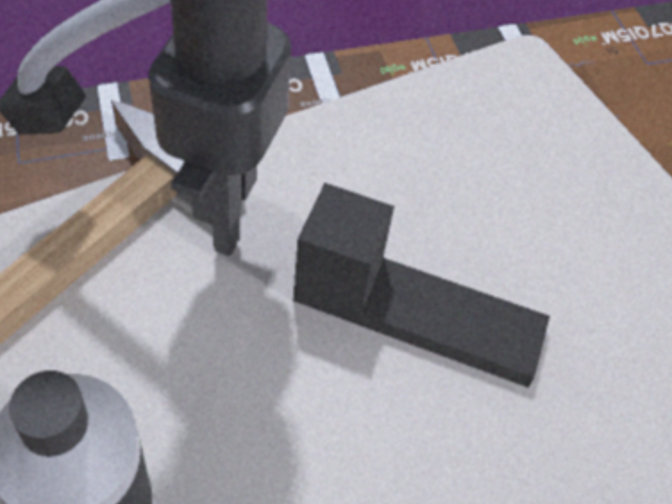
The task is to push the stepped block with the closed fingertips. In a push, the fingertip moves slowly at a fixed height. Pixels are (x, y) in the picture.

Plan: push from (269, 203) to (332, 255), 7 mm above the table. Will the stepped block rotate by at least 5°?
No.
